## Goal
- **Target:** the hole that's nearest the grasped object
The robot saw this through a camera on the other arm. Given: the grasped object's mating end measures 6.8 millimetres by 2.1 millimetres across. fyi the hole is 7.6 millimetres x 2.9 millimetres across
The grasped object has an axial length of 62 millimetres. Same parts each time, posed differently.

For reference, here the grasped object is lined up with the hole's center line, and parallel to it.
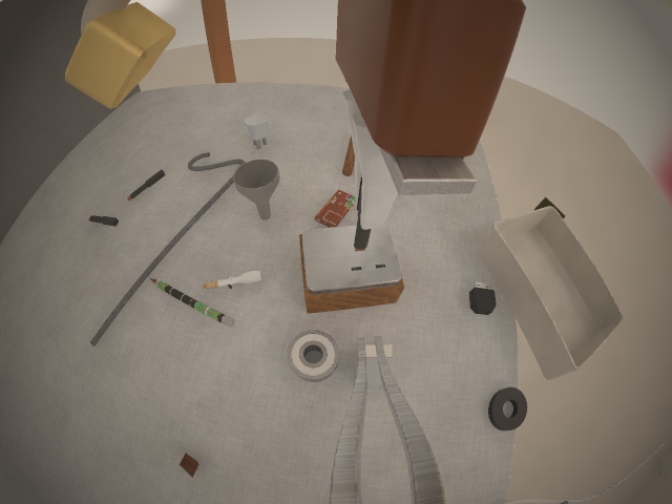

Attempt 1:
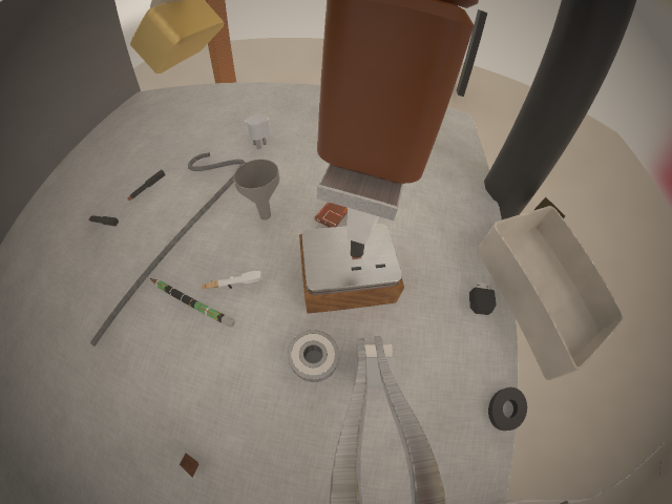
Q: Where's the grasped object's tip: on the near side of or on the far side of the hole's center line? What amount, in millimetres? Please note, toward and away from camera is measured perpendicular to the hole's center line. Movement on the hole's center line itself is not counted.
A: 1.1 mm to the near side

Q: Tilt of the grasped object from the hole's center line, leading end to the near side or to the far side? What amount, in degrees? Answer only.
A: 1.0° to the far side

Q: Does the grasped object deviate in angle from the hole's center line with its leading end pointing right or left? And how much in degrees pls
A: 2.9° right

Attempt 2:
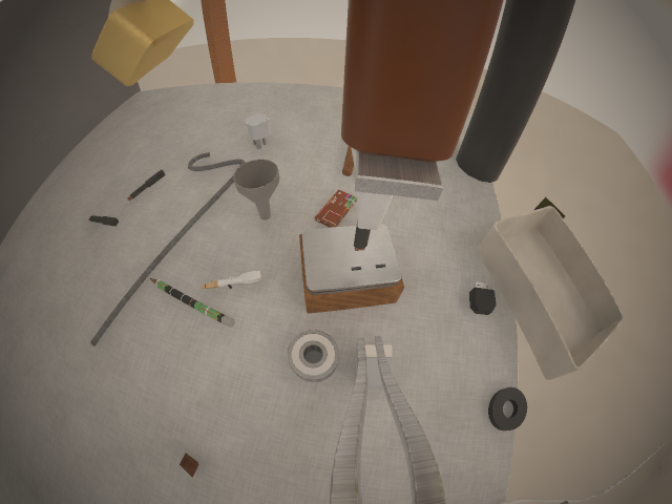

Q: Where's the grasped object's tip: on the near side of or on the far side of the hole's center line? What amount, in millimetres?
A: 0.0 mm

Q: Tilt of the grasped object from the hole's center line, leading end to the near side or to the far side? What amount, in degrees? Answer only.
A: 0.0°

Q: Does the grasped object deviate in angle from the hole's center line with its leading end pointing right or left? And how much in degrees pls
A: 0.1° left

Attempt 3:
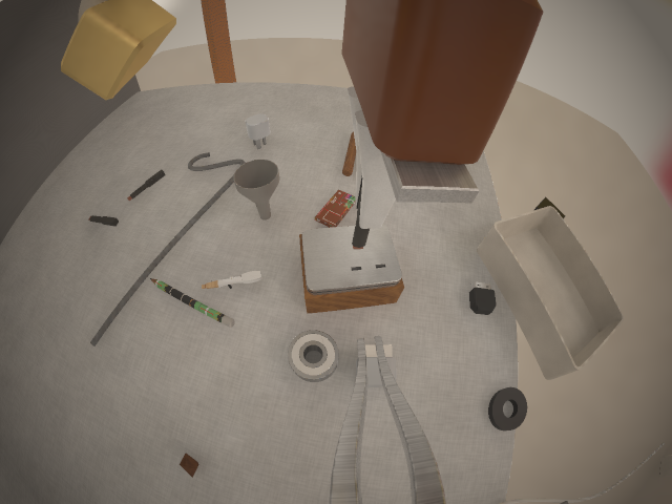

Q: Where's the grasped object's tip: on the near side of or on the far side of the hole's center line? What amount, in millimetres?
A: 0.6 mm to the near side

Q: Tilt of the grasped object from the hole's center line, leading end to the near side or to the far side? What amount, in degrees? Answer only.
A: 1.5° to the far side

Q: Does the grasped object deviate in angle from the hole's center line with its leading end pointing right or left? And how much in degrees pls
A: 1.7° left

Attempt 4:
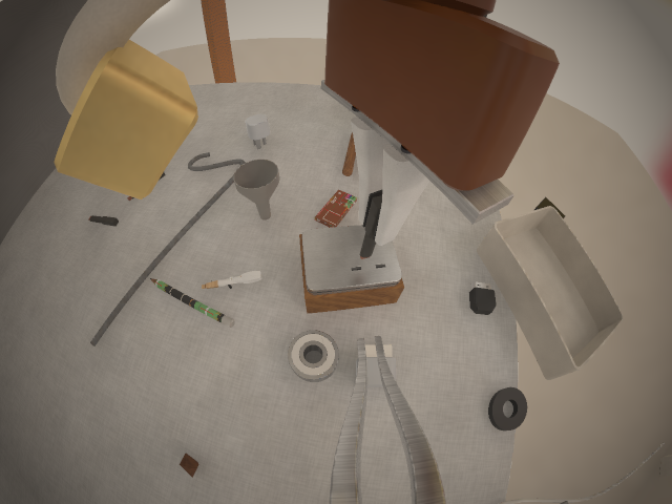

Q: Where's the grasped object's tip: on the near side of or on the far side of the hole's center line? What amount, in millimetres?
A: 1.9 mm to the far side

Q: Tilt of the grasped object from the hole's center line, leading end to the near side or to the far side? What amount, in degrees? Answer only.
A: 3.7° to the far side

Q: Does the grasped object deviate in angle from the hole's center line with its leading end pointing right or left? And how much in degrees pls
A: 2.3° left

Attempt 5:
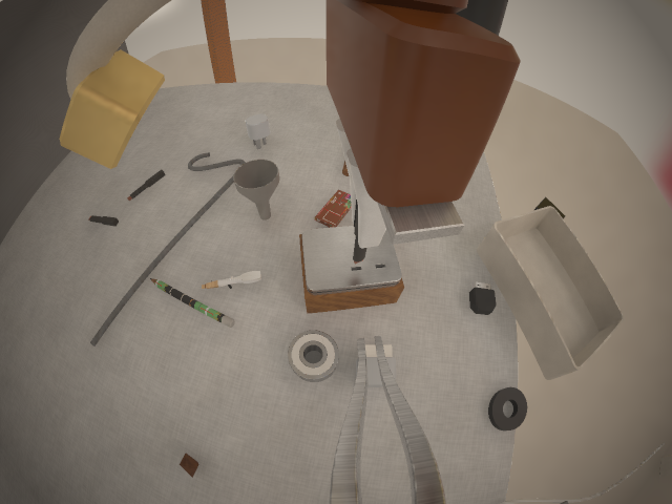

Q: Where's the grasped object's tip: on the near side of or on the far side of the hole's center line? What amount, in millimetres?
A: 1.5 mm to the near side

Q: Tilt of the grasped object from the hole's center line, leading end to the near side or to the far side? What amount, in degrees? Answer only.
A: 2.6° to the far side

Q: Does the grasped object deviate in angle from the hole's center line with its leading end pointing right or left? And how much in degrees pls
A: 0.8° right

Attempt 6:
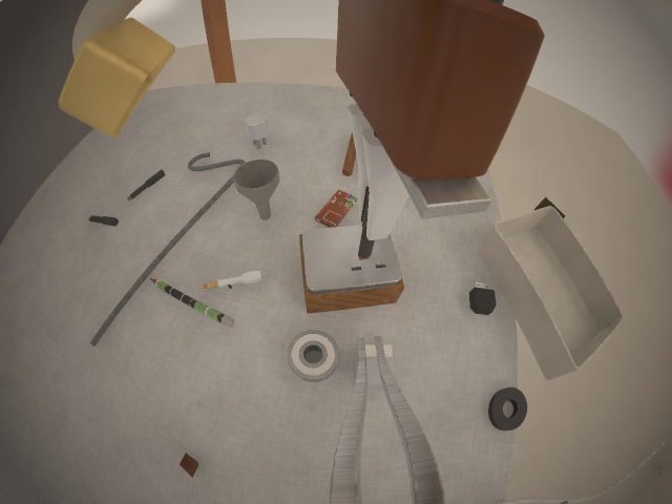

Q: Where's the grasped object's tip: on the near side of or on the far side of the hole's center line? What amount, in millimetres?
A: 3.1 mm to the near side

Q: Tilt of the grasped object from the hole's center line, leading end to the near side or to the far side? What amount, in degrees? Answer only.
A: 0.0°

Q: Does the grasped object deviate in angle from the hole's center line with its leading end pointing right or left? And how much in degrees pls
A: 0.0°

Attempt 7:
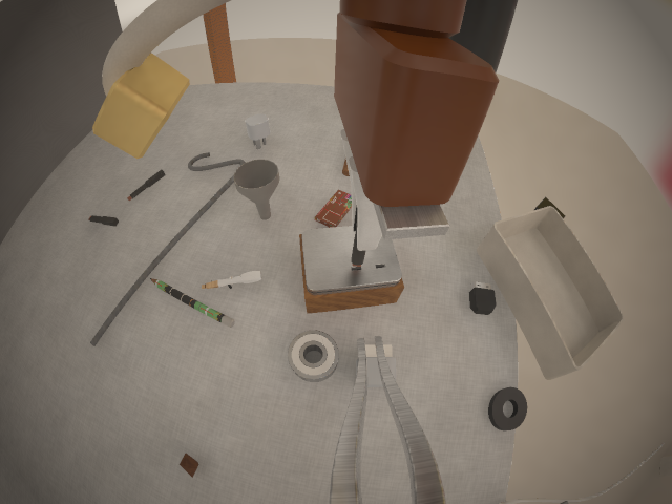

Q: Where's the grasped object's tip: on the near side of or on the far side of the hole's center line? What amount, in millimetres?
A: 1.3 mm to the far side

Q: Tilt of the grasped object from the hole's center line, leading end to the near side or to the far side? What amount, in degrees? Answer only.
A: 0.3° to the near side

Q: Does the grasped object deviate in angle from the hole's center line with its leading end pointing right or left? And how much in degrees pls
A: 0.1° right
